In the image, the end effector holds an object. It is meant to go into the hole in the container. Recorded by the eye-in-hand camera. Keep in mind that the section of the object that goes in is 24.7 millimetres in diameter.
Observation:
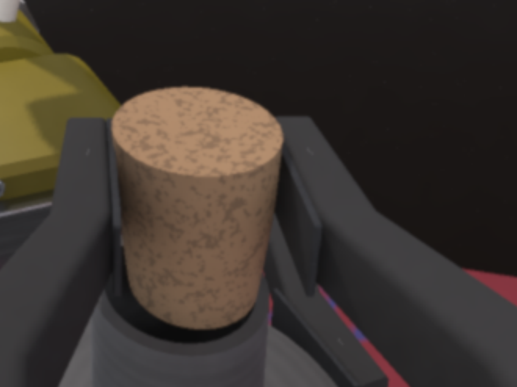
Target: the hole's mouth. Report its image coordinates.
(178, 282)
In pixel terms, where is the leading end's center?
(192, 278)
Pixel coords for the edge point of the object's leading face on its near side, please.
(191, 328)
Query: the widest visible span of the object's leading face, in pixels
130 px
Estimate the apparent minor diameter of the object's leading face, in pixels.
91 px
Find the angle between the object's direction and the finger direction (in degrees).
93°
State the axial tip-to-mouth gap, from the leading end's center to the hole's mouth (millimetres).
0.6 mm
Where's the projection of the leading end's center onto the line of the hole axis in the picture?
(178, 279)
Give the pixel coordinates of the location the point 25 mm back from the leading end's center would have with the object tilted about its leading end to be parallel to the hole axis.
(197, 145)
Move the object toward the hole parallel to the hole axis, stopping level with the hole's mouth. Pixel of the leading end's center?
(192, 281)
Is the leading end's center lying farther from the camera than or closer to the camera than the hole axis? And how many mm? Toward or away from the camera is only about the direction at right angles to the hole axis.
Farther, 0.6 mm
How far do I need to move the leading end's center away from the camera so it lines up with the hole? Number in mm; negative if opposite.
-0.6
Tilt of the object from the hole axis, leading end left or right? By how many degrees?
Right, 1°
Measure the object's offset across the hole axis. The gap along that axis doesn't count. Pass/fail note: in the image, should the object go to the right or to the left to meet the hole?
To the left
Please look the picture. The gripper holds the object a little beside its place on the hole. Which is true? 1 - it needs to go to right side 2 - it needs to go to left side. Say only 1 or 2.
2
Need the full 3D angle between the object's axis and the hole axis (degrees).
1°
